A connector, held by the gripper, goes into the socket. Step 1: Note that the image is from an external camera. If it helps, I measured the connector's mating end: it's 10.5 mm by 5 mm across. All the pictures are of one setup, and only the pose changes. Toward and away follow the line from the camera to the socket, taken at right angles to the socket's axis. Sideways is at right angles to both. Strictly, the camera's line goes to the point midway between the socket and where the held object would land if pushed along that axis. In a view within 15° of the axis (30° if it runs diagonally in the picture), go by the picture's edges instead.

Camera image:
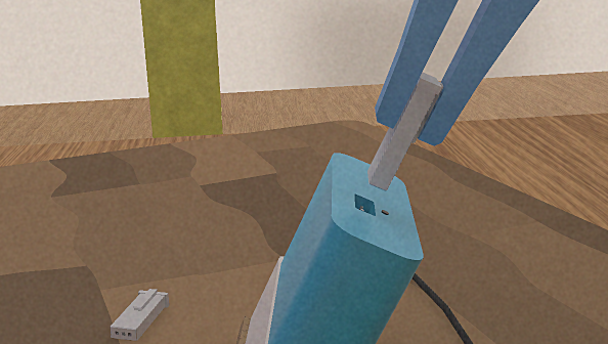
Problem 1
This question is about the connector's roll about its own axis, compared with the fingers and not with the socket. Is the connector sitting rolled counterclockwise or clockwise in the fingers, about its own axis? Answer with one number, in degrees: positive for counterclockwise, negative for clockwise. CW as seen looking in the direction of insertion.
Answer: 0
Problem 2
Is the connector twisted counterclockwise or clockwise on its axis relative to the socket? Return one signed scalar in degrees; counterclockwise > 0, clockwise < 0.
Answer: 0
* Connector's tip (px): (376, 181)

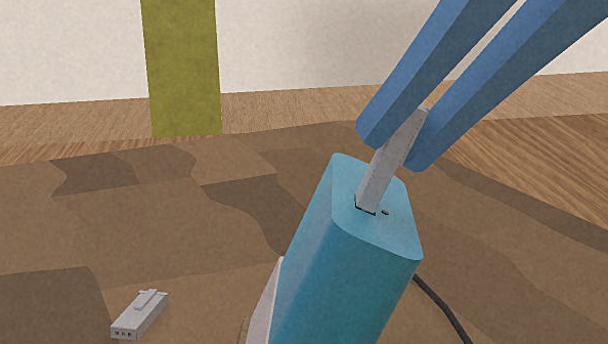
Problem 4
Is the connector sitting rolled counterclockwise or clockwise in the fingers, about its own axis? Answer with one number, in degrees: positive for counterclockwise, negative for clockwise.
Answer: -26
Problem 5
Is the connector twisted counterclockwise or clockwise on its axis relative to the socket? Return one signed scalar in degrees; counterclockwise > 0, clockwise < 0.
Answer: 0
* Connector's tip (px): (364, 203)

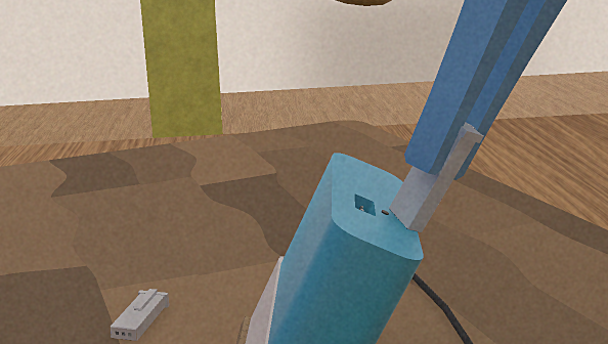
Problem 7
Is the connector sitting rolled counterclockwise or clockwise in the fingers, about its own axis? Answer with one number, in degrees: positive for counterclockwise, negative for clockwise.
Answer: -23
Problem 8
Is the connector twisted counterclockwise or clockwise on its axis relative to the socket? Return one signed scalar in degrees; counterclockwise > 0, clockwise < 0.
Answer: 28
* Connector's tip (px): (404, 220)

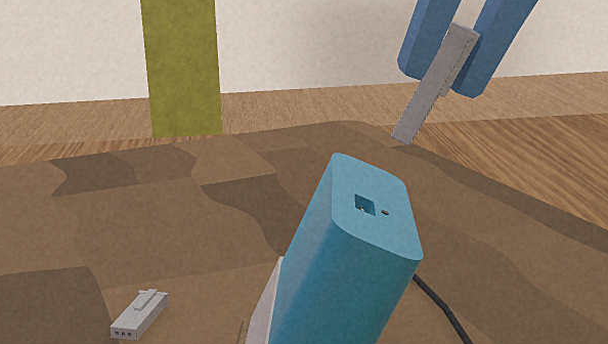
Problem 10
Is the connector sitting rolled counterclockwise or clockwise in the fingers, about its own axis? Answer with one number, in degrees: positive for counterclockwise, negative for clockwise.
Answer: -24
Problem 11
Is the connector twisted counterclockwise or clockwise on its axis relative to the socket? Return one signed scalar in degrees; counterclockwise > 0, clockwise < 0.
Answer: -13
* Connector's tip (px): (402, 138)

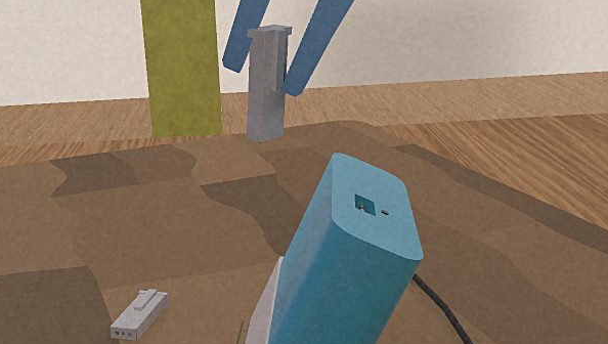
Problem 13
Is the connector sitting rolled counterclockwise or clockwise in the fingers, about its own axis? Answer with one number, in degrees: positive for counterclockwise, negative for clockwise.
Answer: -31
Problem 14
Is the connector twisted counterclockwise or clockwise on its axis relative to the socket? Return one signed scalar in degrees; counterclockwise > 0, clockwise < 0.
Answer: -32
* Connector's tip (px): (265, 137)
